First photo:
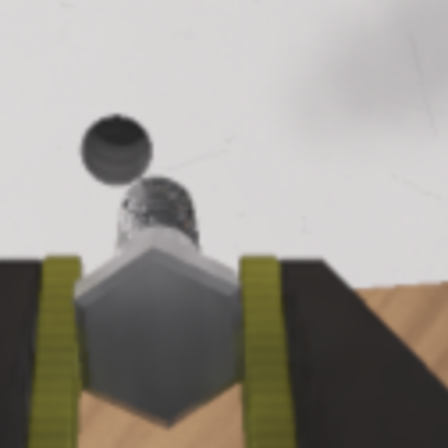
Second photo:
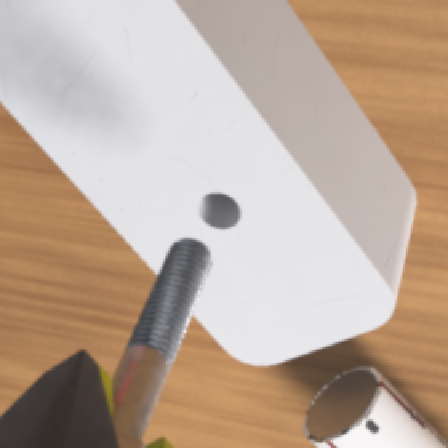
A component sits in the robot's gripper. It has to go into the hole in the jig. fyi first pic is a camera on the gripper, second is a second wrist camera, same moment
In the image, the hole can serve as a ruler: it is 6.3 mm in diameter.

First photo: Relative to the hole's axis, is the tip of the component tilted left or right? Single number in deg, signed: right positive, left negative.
0
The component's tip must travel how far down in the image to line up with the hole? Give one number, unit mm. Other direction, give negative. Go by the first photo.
-2.5
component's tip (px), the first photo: x=157, y=211
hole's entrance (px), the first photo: x=116, y=150
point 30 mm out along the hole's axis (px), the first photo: x=108, y=217
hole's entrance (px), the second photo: x=219, y=211
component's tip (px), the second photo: x=191, y=254
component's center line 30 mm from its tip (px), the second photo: x=118, y=428
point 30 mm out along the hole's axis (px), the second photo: x=158, y=359
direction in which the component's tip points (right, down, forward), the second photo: [0.32, -0.75, 0.58]
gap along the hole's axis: 14.9 mm
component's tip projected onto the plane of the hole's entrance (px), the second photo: x=220, y=186
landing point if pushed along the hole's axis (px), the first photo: x=156, y=179
